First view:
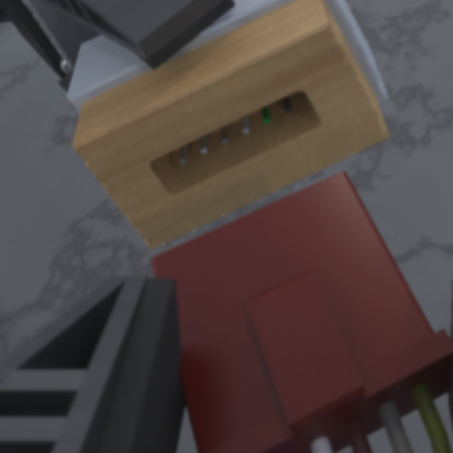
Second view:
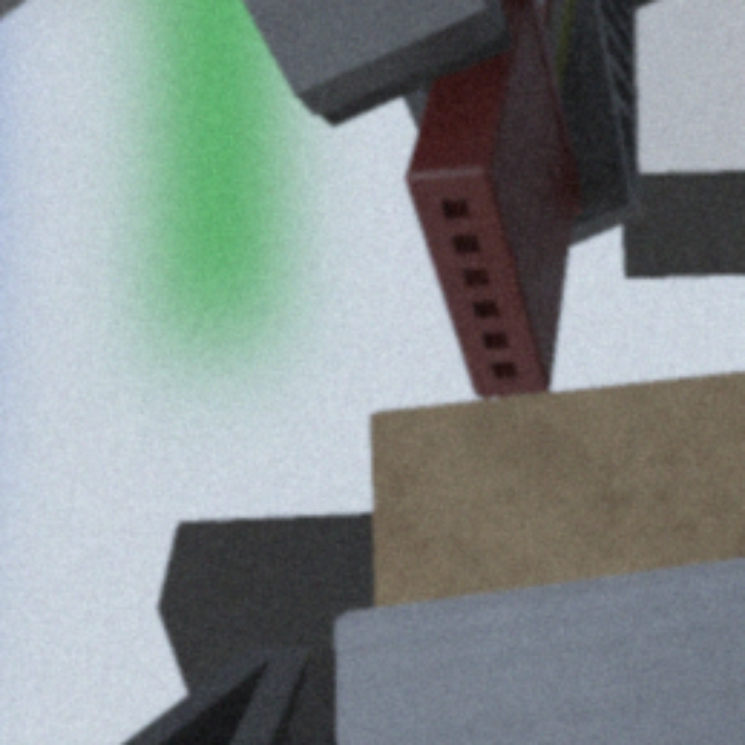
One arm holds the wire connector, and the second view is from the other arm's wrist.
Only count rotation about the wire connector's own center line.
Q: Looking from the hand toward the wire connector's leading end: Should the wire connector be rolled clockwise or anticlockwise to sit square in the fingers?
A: Clockwise
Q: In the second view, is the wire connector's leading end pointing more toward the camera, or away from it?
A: Toward
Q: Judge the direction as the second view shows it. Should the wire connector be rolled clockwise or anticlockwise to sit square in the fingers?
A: Anticlockwise
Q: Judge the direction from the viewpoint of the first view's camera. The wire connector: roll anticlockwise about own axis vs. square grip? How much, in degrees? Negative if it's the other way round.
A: +8.8
